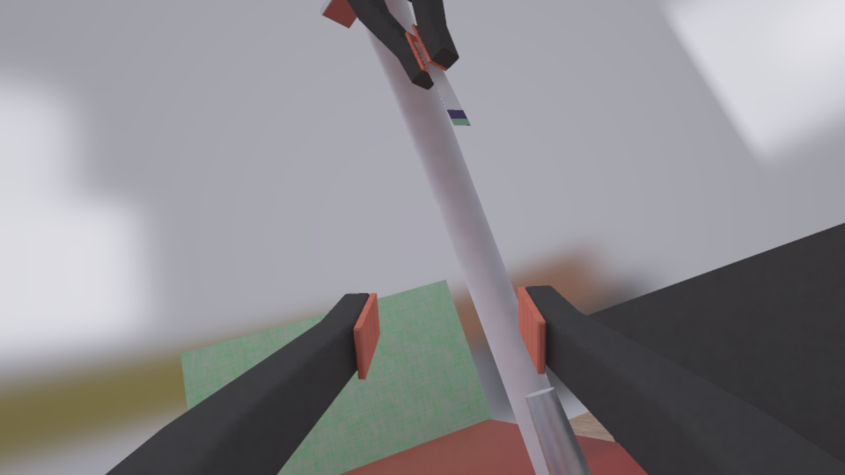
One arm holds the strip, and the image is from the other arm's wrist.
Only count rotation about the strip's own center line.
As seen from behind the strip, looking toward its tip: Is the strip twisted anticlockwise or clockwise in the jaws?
Clockwise
